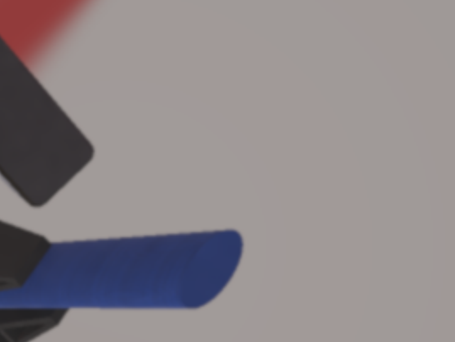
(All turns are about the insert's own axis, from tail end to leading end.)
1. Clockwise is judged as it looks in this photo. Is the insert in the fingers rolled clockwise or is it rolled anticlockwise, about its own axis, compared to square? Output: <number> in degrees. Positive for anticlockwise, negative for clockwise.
-9
